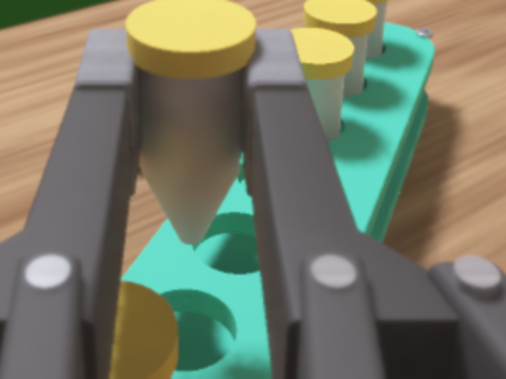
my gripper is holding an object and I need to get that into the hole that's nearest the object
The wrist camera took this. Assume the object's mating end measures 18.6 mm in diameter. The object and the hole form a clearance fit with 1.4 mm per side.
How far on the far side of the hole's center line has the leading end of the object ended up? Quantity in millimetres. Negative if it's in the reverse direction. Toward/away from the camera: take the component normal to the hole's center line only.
+0.5

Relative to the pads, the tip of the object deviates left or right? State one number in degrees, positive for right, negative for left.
0.0

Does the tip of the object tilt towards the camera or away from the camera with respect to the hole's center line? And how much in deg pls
0.0°
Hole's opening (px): [184, 327]
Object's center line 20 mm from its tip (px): [190, 149]
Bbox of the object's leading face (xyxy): [178, 228, 202, 245]
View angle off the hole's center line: 43.9°

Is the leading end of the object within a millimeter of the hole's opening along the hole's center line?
No
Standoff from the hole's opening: 22.5 mm
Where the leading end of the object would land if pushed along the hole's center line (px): [190, 325]
